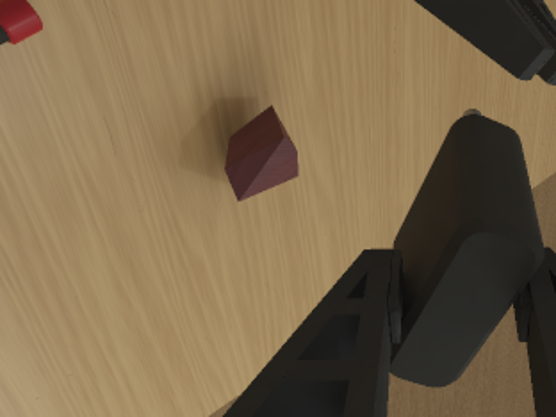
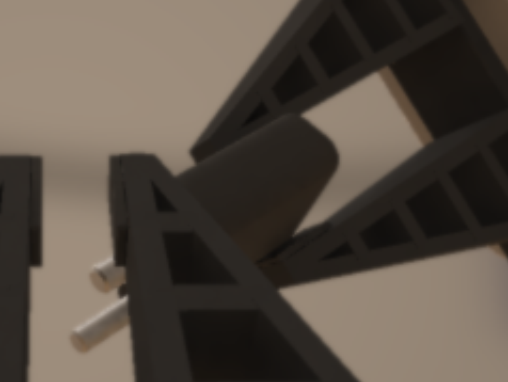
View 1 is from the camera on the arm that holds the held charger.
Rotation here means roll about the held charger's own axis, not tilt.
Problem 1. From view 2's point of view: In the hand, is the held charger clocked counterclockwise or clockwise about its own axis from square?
Counterclockwise
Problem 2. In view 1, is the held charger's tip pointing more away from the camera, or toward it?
Away
